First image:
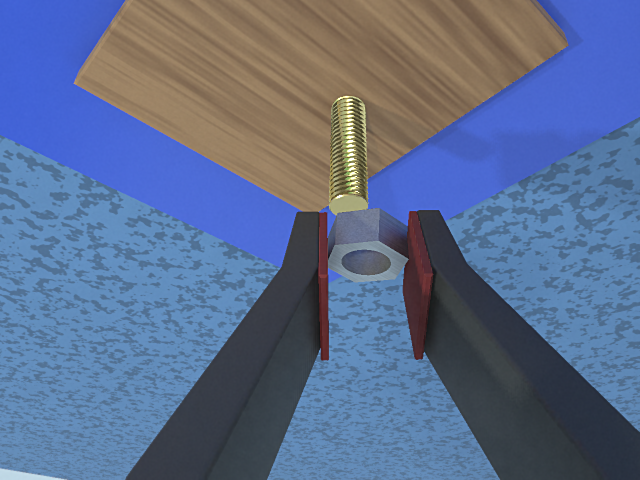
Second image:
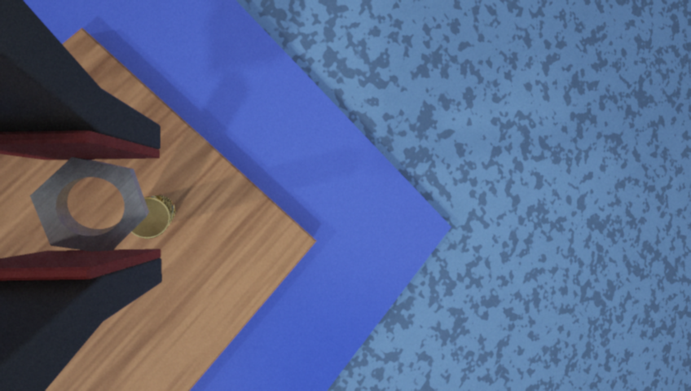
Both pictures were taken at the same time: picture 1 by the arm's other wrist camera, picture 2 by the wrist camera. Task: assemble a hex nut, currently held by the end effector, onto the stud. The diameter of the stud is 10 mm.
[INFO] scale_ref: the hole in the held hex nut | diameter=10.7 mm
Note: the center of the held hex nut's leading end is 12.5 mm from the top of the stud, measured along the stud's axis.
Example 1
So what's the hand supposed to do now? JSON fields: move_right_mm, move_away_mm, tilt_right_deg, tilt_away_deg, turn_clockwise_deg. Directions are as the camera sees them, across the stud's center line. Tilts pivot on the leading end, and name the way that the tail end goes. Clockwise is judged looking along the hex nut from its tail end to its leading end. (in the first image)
{"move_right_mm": -4.4, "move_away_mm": 7.5, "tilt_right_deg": 4, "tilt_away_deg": -2, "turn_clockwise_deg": 0}
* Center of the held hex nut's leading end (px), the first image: (367, 230)
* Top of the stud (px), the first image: (348, 207)
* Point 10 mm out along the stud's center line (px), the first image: (348, 240)
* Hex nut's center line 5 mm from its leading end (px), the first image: (366, 249)
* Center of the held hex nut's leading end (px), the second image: (99, 202)
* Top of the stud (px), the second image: (147, 217)
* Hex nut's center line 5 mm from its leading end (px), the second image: (94, 204)
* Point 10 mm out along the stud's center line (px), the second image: (143, 220)
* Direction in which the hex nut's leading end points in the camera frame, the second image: [-0.38, -0.07, 0.92]
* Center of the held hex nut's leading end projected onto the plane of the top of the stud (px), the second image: (110, 200)
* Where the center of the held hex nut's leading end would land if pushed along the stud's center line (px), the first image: (366, 187)
